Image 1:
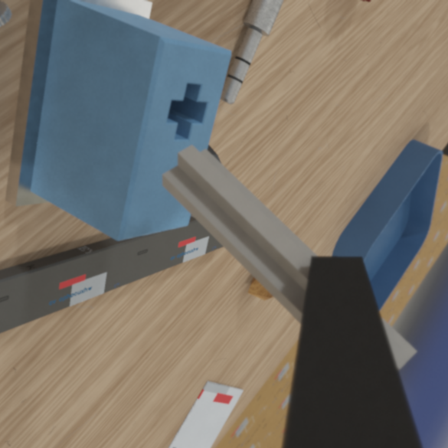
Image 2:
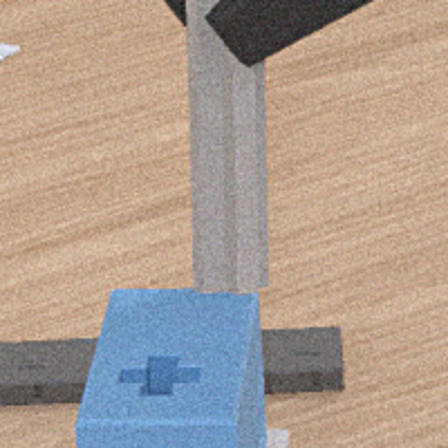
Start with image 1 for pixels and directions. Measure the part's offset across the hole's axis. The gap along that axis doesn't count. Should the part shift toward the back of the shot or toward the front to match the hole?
Toward the back

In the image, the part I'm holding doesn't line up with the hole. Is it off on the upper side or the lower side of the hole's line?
lower

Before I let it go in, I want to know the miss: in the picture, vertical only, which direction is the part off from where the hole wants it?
Down

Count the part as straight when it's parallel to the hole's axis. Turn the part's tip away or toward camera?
away

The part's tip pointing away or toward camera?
toward

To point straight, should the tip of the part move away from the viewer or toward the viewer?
away

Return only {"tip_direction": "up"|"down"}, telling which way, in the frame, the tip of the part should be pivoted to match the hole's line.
{"tip_direction": "down"}

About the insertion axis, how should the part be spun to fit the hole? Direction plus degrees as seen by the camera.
CW 33°
